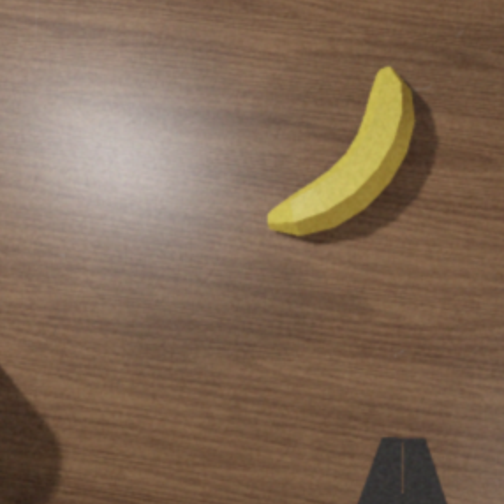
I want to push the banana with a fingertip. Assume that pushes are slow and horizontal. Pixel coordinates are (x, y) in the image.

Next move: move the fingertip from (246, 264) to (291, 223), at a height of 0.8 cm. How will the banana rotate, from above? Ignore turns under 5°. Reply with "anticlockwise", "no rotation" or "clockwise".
no rotation
